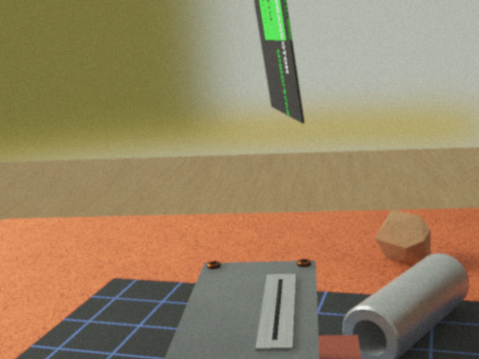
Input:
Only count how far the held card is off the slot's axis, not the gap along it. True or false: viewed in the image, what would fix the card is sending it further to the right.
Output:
False
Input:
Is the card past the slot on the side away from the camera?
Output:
Yes
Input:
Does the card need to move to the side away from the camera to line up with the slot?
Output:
No
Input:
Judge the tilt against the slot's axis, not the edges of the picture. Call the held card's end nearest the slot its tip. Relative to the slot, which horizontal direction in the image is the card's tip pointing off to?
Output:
Right
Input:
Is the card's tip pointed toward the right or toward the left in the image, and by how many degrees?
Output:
Toward the right, 7°
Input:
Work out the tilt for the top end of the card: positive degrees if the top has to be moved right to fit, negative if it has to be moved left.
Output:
+7°
